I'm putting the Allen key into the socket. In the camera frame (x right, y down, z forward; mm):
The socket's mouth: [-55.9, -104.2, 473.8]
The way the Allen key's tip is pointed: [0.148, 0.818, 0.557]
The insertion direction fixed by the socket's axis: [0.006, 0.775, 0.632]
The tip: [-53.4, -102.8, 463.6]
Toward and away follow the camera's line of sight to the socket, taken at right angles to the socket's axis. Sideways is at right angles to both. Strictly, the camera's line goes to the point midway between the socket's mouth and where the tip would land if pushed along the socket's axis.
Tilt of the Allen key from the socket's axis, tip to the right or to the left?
Right

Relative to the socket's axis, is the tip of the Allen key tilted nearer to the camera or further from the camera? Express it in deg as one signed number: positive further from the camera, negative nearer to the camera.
-6

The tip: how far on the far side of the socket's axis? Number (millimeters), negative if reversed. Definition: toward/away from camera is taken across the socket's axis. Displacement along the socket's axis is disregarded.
-9

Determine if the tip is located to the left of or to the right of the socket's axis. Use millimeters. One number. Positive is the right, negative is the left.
1
